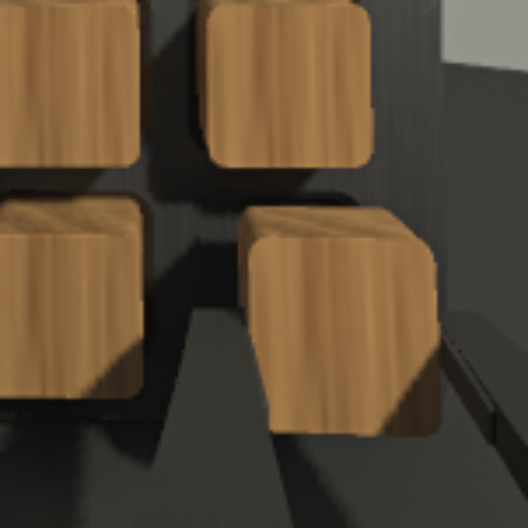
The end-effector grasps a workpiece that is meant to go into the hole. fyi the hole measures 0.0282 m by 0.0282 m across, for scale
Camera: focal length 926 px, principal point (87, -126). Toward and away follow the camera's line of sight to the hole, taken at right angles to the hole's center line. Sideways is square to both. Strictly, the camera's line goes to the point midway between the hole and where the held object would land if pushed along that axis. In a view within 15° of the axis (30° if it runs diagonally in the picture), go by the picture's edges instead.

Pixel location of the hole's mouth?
(277, 278)

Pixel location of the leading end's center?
(319, 290)

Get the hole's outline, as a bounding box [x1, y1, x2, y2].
[199, 201, 356, 356]

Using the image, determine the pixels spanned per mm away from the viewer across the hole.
5.5

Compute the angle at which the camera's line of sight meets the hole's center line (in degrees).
23

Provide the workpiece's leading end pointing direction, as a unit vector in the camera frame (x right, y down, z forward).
[0.09, 0.15, 0.99]

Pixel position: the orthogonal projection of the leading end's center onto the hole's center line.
(288, 308)

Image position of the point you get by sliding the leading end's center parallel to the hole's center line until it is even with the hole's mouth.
(306, 261)

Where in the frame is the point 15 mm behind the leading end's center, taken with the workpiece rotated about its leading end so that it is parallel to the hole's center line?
(339, 331)

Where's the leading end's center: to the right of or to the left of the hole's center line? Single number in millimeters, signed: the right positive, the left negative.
6.1

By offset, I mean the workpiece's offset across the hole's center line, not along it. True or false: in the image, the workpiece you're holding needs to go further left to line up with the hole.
True

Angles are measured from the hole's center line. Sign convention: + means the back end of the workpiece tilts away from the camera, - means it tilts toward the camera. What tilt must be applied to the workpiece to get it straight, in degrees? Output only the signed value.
+7

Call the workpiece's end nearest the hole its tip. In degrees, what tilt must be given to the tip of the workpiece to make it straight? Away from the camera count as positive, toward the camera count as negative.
-7°

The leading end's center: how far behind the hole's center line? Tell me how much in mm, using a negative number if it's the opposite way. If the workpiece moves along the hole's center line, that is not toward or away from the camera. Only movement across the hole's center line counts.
-0.9

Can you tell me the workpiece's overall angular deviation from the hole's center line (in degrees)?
7
